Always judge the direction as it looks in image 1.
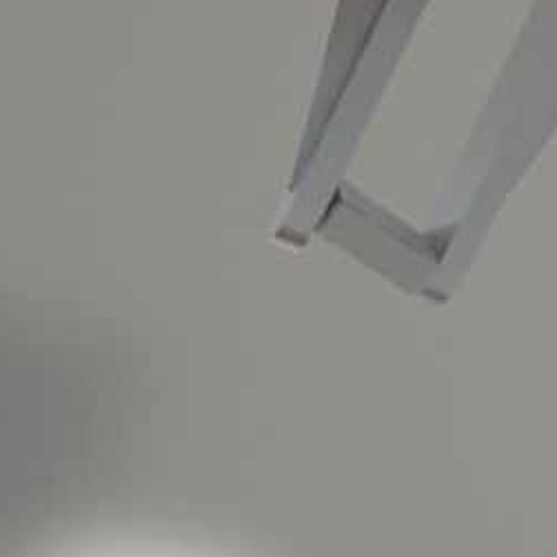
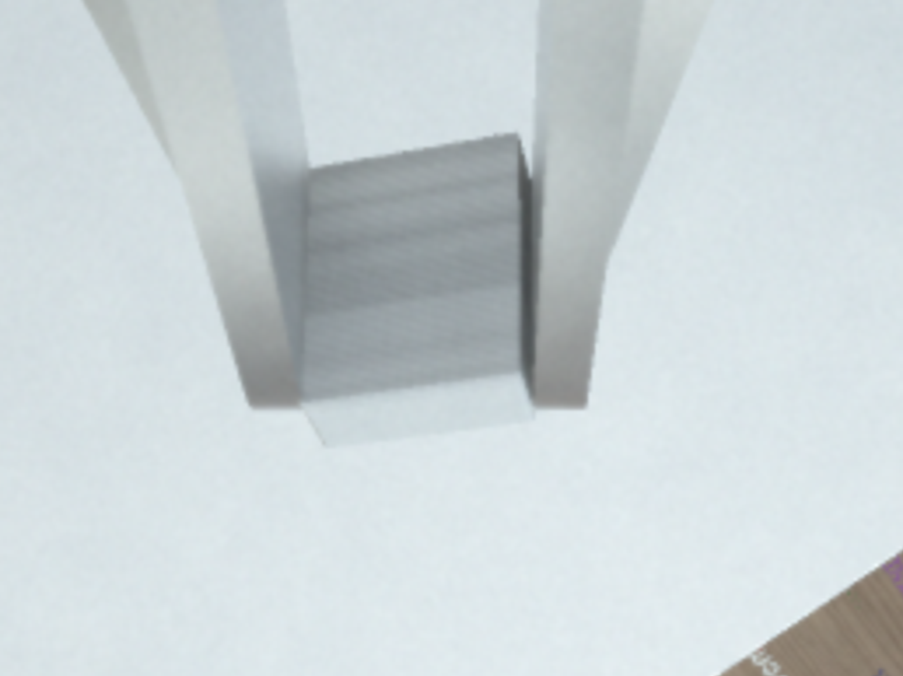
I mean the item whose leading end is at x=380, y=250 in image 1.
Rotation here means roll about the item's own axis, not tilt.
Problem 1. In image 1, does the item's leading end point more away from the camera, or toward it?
toward
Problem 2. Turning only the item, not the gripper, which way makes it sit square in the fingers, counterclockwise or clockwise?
counterclockwise
